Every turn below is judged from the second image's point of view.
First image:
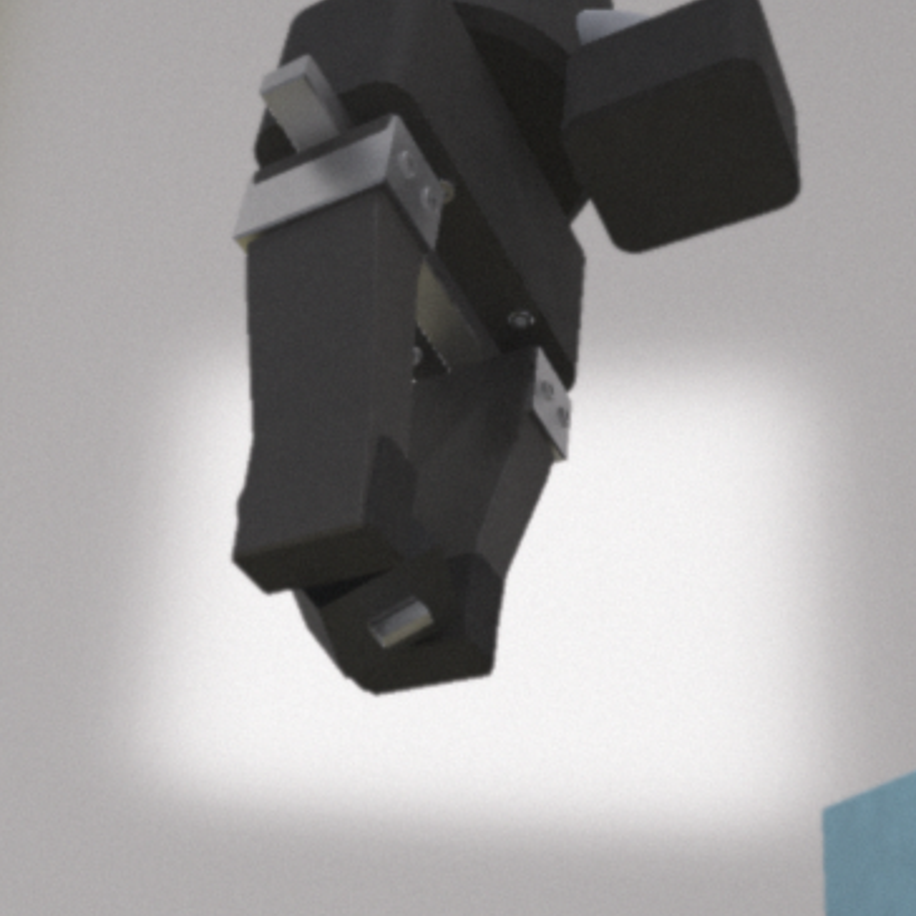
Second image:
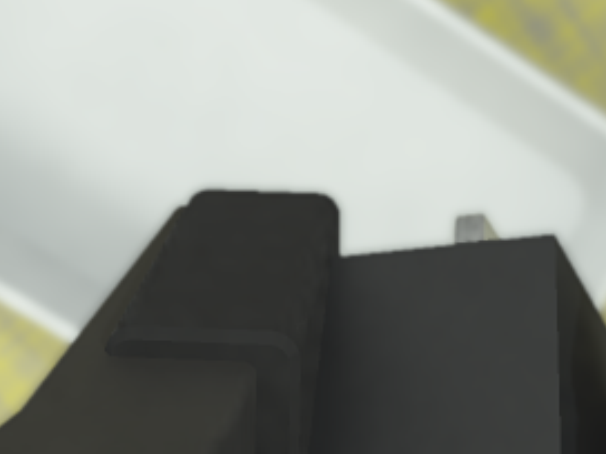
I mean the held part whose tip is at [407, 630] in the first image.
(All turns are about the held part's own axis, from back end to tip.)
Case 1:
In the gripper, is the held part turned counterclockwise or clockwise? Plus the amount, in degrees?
Counterclockwise, 17 deg

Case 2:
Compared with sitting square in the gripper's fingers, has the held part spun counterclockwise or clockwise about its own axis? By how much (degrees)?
Counterclockwise, 17 deg
